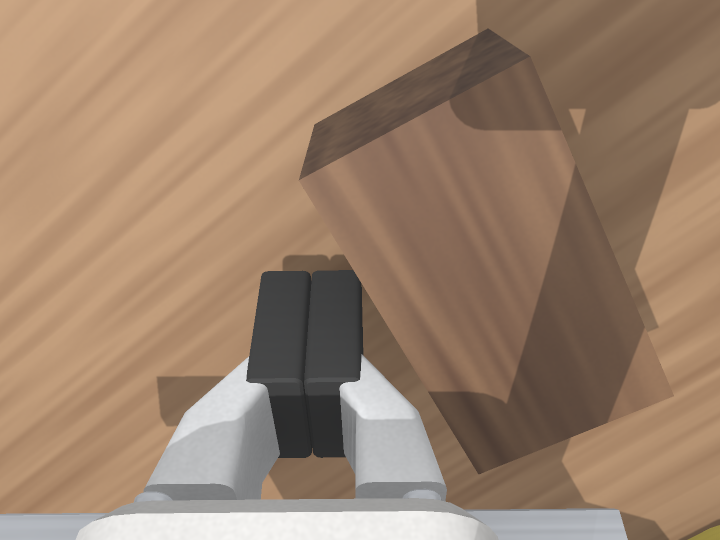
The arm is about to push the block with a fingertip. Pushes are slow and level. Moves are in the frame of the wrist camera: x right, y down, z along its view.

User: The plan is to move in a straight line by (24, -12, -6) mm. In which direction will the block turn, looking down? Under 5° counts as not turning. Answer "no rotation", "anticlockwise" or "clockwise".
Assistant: no rotation

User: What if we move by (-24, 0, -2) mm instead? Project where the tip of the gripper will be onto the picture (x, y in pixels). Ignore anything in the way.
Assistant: (191, 312)
